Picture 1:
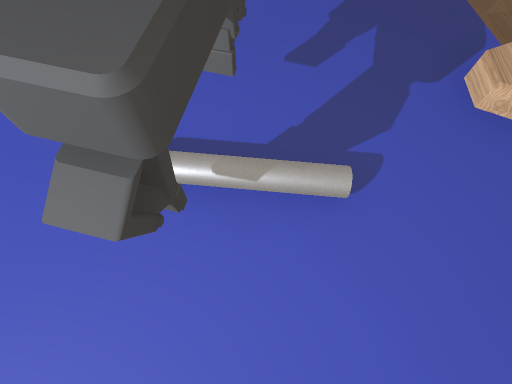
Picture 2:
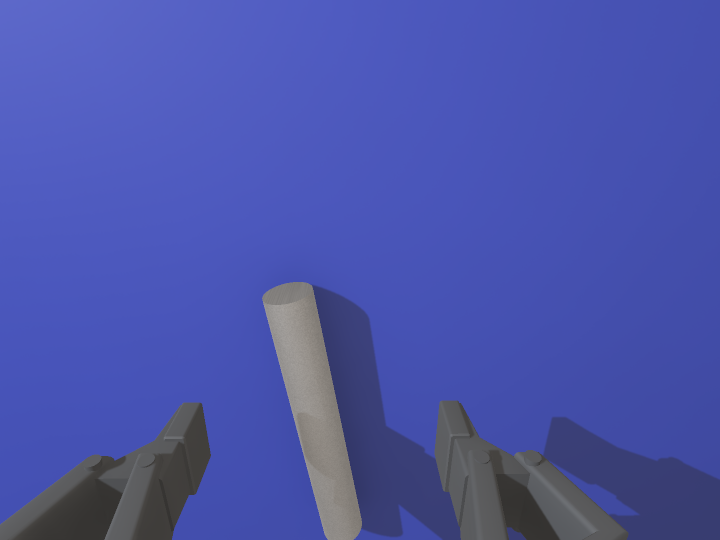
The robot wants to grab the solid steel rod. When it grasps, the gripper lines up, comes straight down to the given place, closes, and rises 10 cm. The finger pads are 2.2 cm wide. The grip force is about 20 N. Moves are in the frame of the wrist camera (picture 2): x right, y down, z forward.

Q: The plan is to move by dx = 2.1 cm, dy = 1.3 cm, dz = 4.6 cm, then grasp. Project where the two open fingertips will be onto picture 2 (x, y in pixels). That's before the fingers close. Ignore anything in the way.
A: (289, 419) and (464, 417)

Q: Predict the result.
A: It's held firmly, and lifts cleanly.
